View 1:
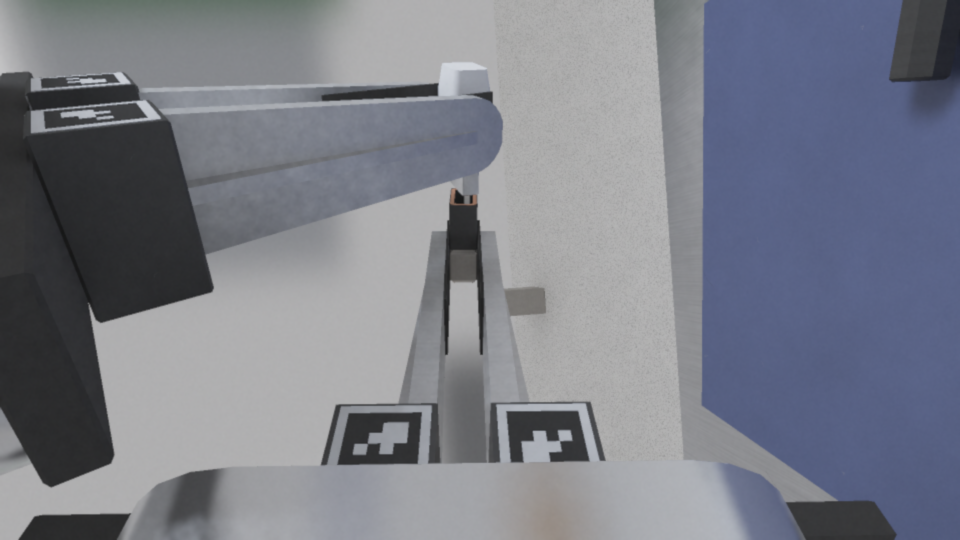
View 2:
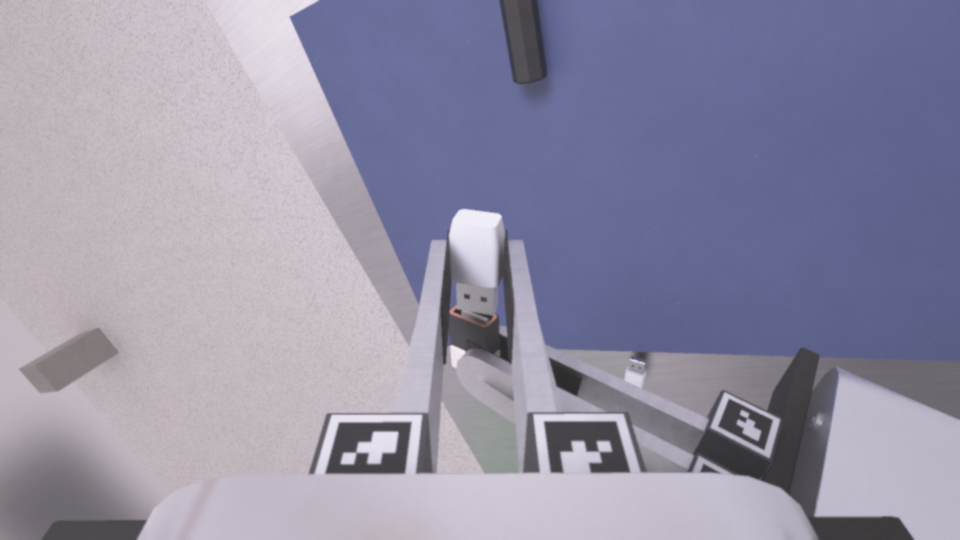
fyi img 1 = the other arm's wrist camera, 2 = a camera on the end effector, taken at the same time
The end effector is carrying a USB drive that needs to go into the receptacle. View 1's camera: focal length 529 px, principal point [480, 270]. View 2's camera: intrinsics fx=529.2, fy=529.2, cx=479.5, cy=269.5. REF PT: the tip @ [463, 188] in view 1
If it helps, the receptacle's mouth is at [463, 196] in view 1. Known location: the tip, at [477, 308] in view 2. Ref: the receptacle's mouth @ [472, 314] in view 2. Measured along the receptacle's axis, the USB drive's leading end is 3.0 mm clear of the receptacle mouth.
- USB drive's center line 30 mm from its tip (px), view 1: [464, 73]
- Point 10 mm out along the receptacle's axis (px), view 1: [463, 161]
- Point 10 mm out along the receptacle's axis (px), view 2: [471, 288]
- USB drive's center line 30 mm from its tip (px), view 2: [477, 223]
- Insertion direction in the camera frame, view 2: [0.04, 0.84, 0.54]
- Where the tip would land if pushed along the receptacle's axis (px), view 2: [477, 316]
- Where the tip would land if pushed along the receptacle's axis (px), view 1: [463, 198]
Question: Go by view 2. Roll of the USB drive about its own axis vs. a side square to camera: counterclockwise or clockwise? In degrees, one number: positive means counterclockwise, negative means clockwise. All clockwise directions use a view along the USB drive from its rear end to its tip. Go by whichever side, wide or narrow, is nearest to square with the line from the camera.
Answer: -16
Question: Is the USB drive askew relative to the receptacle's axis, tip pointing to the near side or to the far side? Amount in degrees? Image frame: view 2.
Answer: Far side, 1°
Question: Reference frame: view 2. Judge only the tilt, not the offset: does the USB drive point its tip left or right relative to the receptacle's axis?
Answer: Left
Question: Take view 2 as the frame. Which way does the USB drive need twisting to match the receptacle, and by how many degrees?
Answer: Clockwise, 19°
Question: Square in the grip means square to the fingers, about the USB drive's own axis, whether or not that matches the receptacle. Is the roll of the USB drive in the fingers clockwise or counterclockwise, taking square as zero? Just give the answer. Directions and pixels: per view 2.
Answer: Clockwise
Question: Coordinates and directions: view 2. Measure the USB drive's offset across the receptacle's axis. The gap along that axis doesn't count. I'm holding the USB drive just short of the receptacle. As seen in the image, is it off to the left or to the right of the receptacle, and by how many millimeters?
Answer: To the right, 1.5 mm
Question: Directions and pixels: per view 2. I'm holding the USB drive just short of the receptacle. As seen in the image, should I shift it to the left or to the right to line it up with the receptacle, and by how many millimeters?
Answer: To the left, 1.5 mm
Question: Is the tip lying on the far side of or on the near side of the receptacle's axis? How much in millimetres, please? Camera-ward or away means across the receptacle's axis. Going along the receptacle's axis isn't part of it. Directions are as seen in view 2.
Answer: Near side, 1.1 mm
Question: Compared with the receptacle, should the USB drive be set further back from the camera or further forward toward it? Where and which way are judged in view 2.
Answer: Further back
